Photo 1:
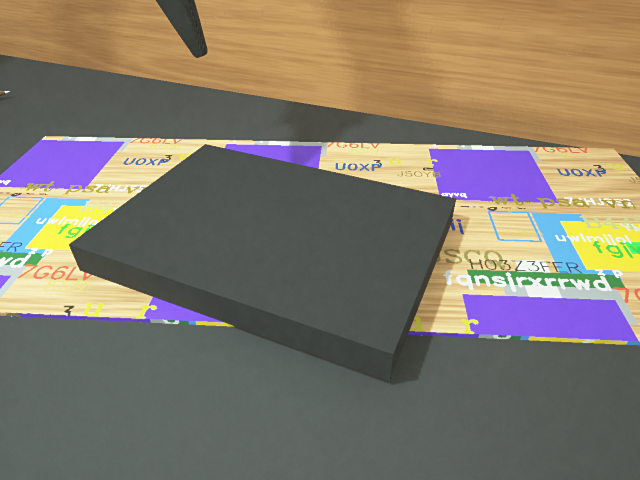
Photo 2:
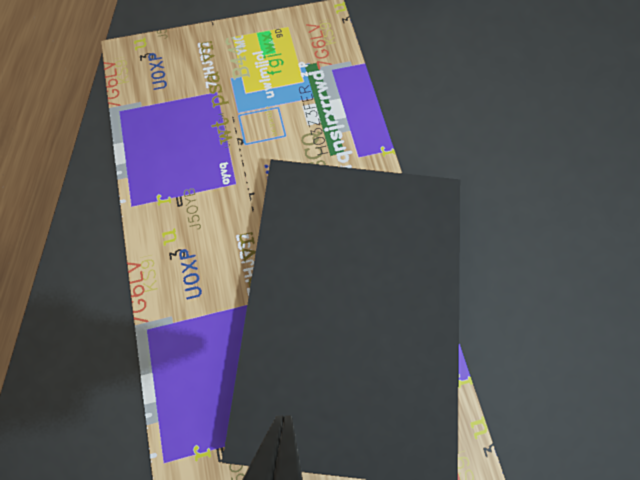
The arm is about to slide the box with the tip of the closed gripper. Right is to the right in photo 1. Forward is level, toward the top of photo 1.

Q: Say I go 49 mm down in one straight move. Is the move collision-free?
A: Yes
